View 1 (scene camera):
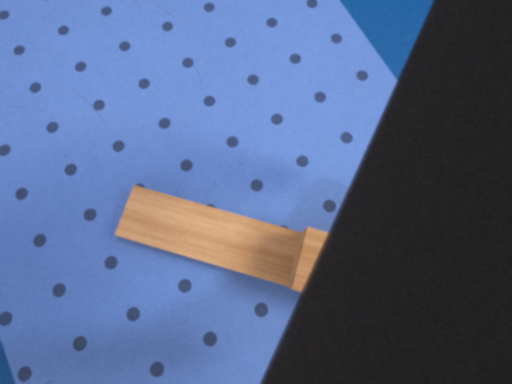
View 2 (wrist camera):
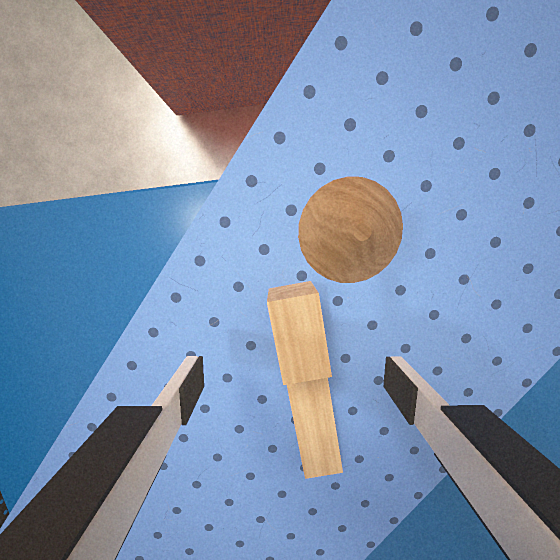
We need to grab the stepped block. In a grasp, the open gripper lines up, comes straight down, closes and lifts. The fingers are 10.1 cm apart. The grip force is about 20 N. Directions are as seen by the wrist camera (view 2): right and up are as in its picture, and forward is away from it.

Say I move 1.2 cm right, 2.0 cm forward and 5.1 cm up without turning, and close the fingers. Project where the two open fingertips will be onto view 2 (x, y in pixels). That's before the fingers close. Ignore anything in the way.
(232, 280) and (390, 281)

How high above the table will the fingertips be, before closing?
2.1 cm

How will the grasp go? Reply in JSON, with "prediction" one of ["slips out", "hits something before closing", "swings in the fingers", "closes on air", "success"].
{"prediction": "slips out"}
